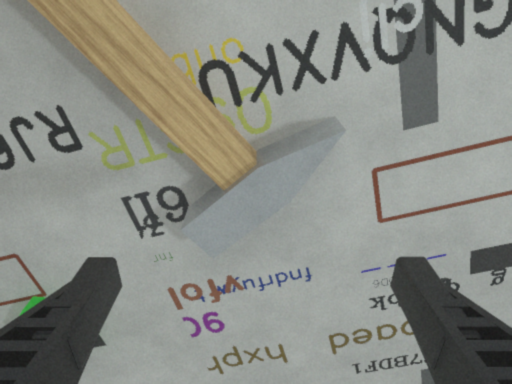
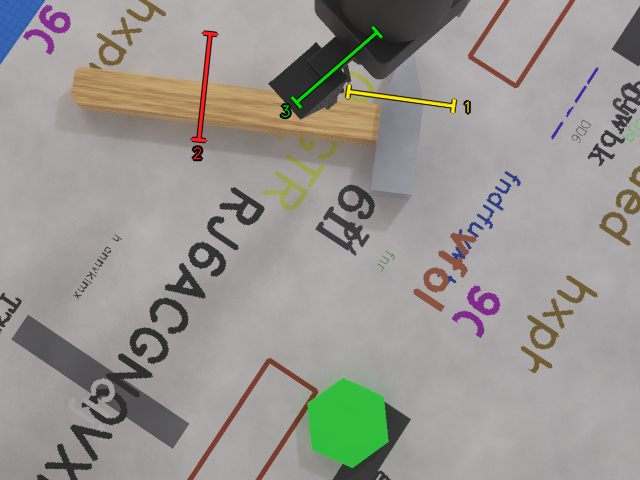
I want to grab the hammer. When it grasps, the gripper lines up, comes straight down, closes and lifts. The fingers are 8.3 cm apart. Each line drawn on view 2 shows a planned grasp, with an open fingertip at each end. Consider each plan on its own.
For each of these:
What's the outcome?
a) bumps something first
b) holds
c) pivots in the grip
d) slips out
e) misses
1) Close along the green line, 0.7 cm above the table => a
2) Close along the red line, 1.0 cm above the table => c
